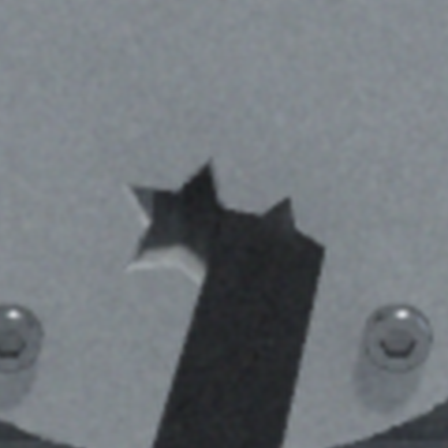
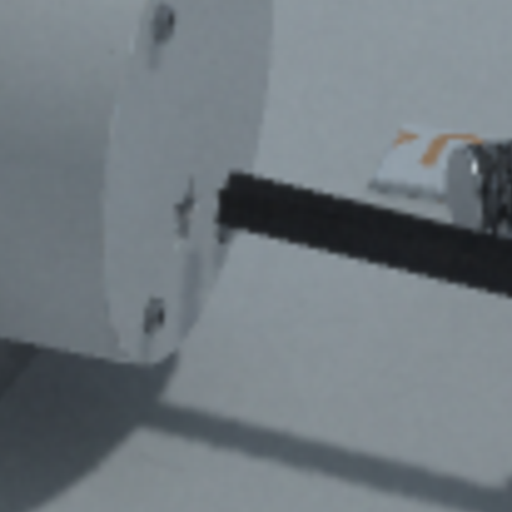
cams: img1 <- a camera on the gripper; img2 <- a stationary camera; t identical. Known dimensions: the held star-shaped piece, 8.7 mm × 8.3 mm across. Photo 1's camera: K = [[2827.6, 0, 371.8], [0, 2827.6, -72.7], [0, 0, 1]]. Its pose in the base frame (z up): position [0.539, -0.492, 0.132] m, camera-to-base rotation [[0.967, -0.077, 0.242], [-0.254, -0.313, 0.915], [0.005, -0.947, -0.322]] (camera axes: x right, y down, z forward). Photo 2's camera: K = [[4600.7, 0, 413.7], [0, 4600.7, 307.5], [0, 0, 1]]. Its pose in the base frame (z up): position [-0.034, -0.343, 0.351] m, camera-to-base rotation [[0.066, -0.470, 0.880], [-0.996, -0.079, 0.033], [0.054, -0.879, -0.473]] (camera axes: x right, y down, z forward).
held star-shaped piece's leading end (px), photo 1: x=269, y=242
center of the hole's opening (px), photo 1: x=188, y=227
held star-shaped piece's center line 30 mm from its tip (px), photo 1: x=221, y=426
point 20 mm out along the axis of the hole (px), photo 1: x=175, y=340
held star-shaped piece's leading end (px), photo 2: x=225, y=199
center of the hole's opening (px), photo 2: x=186, y=215
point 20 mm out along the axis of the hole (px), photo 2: x=312, y=240
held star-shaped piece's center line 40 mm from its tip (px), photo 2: x=470, y=259
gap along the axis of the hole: 4 mm
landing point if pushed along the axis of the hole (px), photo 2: x=201, y=194
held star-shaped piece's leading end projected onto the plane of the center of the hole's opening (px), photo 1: x=270, y=222
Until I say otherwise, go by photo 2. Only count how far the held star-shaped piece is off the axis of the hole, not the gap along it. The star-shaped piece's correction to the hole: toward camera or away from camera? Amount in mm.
Toward camera, 6 mm.
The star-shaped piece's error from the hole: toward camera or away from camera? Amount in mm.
Away from camera, 6 mm.
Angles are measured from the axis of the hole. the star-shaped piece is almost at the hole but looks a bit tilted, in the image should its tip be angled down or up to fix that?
its tip should be angled down.
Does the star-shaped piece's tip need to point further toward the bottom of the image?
Yes
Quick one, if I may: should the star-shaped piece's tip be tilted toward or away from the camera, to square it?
Toward
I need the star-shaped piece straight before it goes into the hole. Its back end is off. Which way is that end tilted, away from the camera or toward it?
Toward the camera.
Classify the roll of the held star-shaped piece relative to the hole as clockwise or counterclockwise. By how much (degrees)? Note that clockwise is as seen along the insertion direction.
clockwise, 3°
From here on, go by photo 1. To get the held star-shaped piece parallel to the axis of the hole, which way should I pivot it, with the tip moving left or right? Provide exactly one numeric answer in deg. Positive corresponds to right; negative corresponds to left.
-5
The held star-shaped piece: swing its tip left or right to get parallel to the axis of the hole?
left
